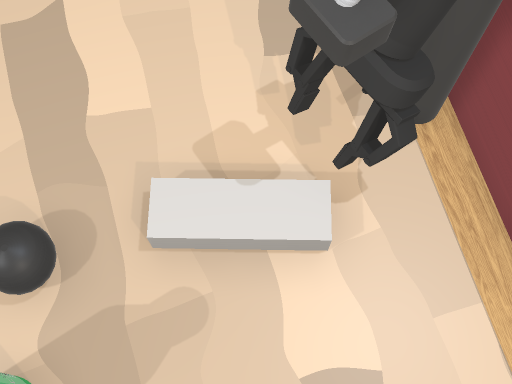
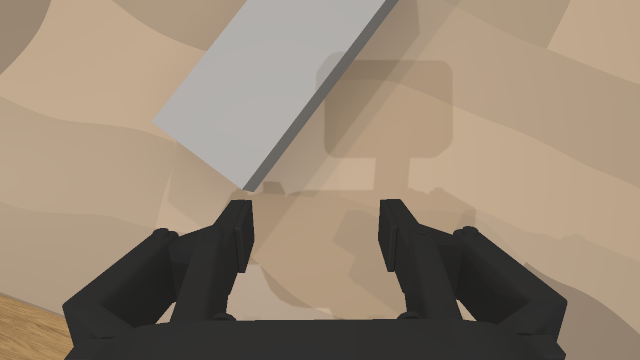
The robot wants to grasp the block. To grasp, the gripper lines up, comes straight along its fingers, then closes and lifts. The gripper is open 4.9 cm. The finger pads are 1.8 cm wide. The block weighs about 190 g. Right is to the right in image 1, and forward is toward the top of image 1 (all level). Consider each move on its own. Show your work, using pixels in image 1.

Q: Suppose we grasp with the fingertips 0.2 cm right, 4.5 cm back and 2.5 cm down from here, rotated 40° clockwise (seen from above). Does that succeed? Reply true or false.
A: Open fingertips: [320, 229] and [322, 171]
Their height above the table: 1.9 cm
Way in: a finger hits the block at [331, 235].
Answer: false

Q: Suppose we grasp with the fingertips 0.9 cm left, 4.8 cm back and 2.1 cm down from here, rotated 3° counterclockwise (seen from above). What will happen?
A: Open fingertips: [288, 179] and [329, 224]
Their height above the table: 2.3 cm
Way in: a finger hits the block at [330, 222].
Answer: A finger hits the block on the way in.

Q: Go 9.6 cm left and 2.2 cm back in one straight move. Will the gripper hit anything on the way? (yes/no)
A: Path of the gripper's tip: [319, 134] to [197, 160]
Height above the table: 4.3 cm to 4.3 cm
Nothing is in the way.
Answer: no
